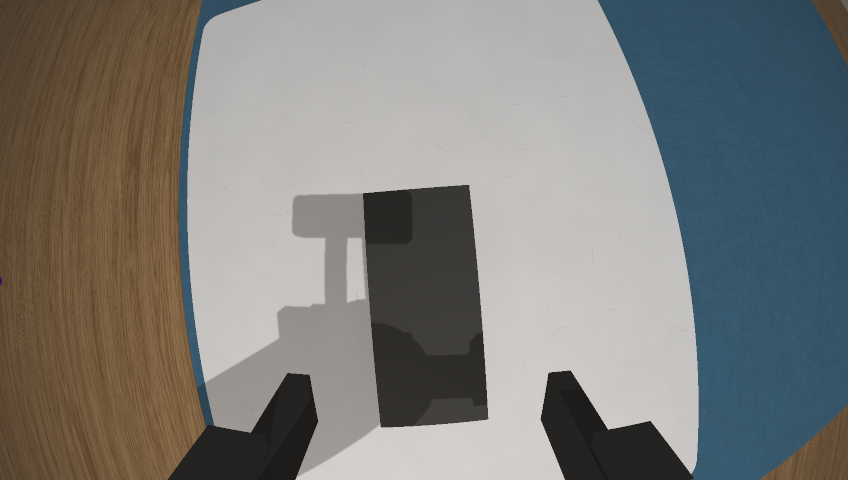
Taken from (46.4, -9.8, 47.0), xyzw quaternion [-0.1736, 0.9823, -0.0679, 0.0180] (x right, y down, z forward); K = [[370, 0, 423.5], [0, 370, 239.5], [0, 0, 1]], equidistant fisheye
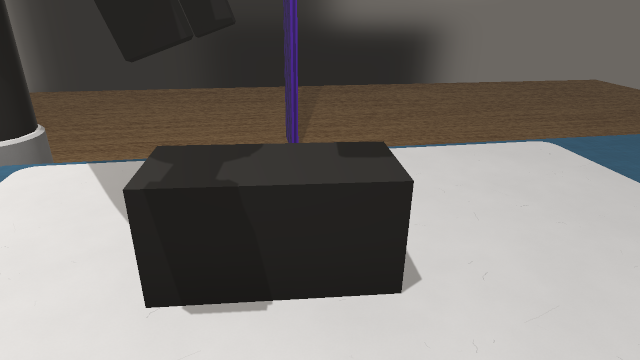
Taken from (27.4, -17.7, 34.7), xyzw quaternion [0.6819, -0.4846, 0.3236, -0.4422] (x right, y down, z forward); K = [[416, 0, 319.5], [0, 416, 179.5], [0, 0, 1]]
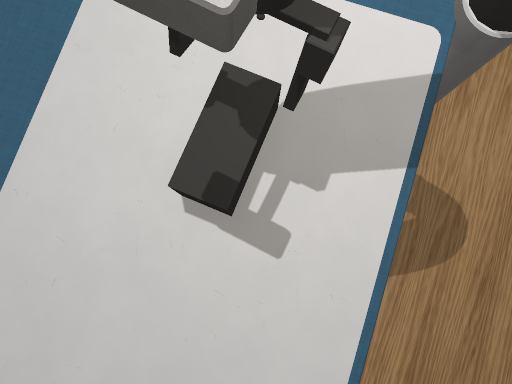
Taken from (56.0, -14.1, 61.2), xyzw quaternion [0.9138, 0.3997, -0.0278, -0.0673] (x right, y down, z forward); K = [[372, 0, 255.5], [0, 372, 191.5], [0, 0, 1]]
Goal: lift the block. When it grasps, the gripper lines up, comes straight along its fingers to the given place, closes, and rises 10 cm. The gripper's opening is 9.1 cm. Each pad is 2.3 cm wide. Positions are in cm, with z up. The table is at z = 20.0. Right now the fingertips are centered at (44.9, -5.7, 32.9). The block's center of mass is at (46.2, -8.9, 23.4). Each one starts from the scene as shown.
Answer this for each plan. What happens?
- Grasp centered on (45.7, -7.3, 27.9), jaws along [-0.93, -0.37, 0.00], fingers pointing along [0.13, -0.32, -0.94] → The fingers miss it, and close on air.
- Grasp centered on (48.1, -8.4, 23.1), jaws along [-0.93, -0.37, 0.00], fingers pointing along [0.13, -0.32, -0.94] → A finger hits the block on the way in.
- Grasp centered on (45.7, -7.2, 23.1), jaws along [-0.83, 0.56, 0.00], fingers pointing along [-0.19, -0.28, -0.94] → A finger hits the block on the way in.
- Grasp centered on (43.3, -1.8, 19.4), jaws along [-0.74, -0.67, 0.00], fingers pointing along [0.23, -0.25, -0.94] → A finger hits the table on the way in.
